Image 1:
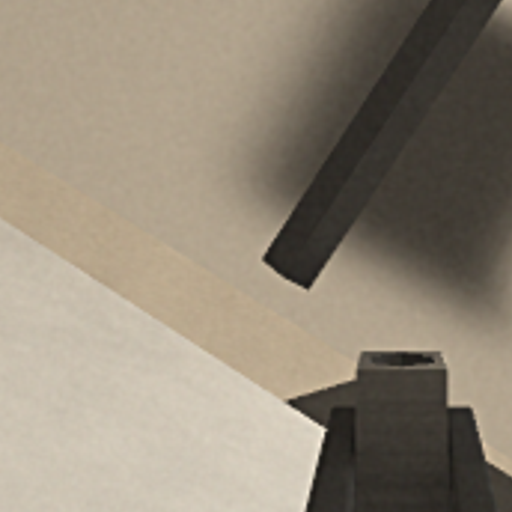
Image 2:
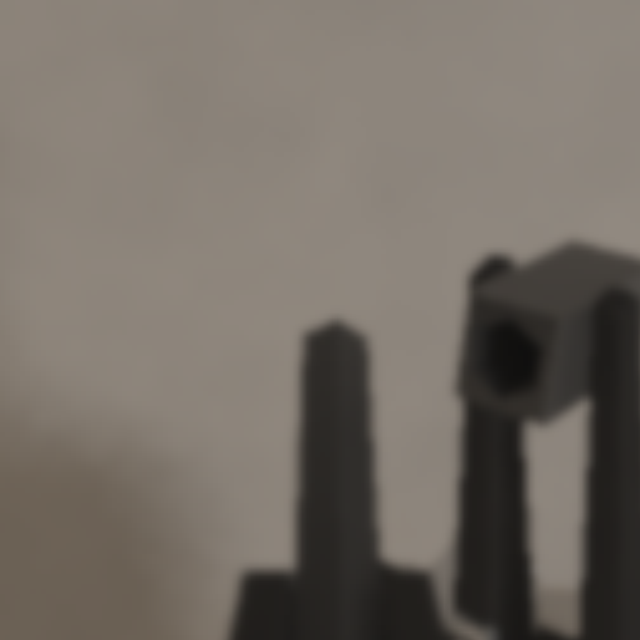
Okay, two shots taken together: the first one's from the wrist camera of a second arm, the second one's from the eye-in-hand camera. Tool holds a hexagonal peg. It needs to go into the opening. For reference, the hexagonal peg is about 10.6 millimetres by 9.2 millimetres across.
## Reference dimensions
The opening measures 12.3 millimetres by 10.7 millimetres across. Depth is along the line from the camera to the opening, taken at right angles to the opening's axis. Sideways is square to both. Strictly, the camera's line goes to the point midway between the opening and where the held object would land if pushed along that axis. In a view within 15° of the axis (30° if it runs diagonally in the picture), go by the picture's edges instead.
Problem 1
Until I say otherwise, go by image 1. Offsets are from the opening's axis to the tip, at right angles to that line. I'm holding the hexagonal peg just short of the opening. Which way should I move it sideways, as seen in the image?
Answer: Right.
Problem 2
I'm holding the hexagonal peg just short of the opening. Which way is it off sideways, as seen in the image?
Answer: Left.
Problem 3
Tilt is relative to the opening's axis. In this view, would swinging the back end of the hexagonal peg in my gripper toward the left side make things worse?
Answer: No
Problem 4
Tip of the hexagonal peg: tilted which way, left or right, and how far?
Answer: 34° to the left
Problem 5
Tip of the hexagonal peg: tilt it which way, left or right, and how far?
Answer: 34° to the right
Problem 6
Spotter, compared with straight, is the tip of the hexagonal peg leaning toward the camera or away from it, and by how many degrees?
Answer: Away from the camera, 7°
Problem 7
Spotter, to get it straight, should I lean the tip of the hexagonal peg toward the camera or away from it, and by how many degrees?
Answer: Toward the camera, 7°
